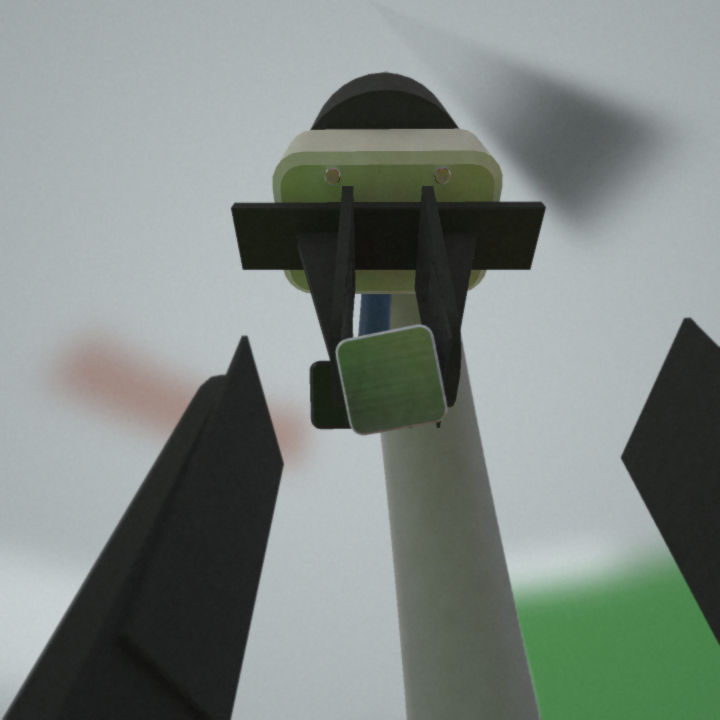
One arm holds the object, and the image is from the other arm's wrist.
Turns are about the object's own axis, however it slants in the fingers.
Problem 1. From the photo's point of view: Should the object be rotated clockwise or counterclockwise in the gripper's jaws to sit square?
Clockwise
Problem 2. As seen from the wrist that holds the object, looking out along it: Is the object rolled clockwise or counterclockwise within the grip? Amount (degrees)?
Clockwise, 12 degrees
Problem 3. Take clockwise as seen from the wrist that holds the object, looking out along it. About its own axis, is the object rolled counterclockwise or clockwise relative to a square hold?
Clockwise
